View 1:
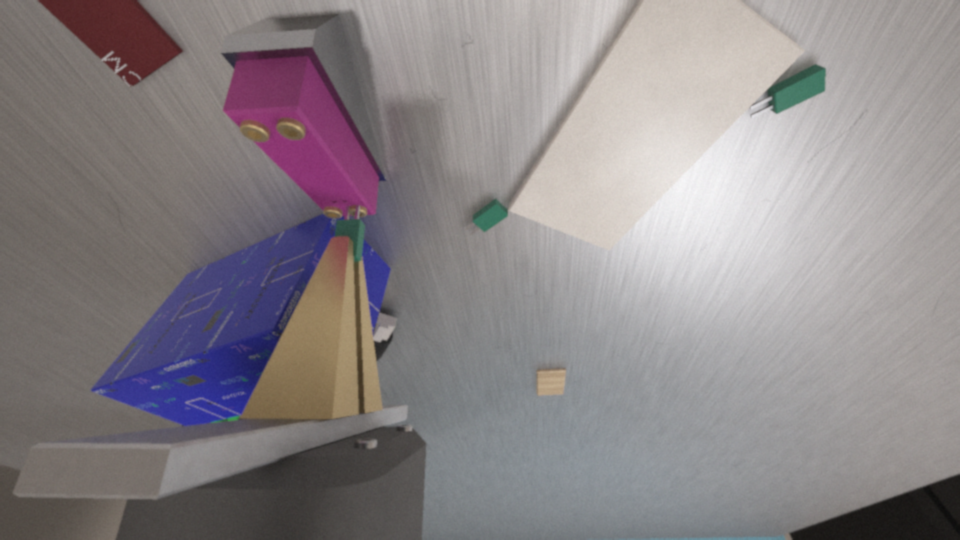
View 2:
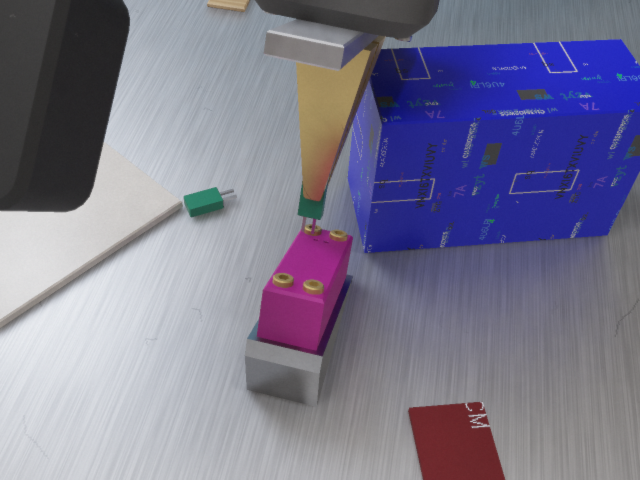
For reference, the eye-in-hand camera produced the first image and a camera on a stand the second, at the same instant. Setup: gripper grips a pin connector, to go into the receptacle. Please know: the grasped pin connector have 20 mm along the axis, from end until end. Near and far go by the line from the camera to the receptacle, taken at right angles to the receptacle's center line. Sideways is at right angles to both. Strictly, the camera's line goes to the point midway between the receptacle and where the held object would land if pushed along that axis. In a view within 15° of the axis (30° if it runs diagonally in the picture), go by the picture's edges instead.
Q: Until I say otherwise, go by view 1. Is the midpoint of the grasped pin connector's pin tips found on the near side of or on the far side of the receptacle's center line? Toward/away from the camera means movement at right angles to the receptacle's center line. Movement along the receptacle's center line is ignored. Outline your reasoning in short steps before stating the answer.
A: View 1: tip at (353, 206), receptacle at (339, 201)
View 2: tip at (307, 232), receptacle at (321, 240)
Let g be the gap along the axis, d the offset away from view 1's camera, and s the offset to the right in view 1
s ≈ 4.5 mm
In view 1 it looks 0.7 mm out along the axis: 0.88 g + 0.47 d - 0.01 s = 0.7
In view 2 it looks -5.0 mm across the axis (right is positive): 0.56 d - 0.83 s = -5.0
Solving: g = 2.1 mm, d = -2.3 mm
So: Near side
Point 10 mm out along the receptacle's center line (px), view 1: (336, 227)
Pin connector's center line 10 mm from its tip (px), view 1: (349, 232)
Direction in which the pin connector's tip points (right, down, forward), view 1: [-0.02, -0.94, 0.35]
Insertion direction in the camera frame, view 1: [-0.02, -0.94, 0.34]
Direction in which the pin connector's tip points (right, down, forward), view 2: [-0.14, 0.90, 0.40]
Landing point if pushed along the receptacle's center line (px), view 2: (306, 237)
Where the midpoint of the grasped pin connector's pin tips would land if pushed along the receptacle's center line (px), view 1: (353, 201)
